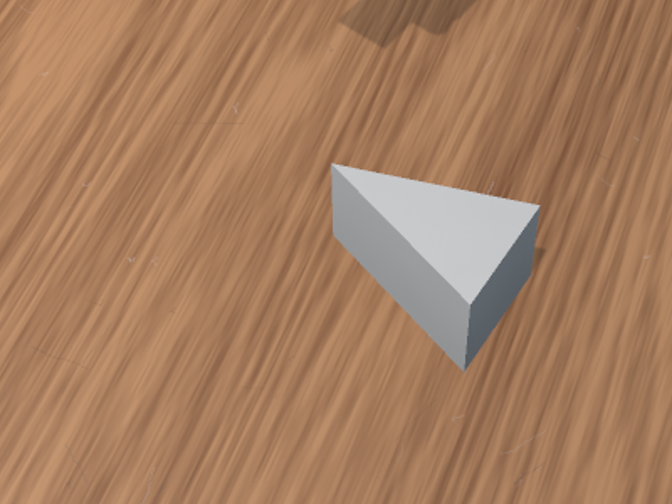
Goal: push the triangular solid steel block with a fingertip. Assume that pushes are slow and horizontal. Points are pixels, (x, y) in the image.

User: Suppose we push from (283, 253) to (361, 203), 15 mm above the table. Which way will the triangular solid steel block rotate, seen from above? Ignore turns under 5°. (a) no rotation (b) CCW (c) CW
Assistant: c

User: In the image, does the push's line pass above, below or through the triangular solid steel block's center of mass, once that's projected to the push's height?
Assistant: Above it

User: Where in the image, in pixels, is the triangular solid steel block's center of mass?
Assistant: (443, 259)

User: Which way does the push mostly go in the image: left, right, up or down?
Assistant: right
